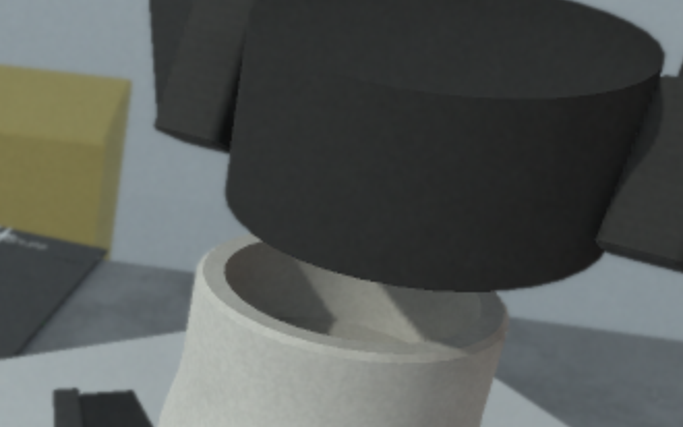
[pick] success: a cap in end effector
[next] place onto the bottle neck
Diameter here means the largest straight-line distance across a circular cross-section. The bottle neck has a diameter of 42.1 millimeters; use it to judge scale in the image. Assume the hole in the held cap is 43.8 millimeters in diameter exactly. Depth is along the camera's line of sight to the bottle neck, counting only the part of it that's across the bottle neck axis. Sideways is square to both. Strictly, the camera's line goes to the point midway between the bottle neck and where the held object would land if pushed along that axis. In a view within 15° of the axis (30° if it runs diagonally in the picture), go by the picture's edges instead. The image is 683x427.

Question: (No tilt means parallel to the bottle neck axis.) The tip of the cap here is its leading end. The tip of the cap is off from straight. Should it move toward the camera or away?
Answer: toward

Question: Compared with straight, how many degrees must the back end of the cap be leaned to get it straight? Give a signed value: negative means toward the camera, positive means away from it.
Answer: +2°

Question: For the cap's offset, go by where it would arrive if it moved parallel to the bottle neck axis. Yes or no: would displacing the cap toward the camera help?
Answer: No

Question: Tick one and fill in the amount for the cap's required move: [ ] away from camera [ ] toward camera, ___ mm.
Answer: Away from camera, 2.2 mm

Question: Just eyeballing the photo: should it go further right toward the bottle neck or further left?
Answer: It should go further left.
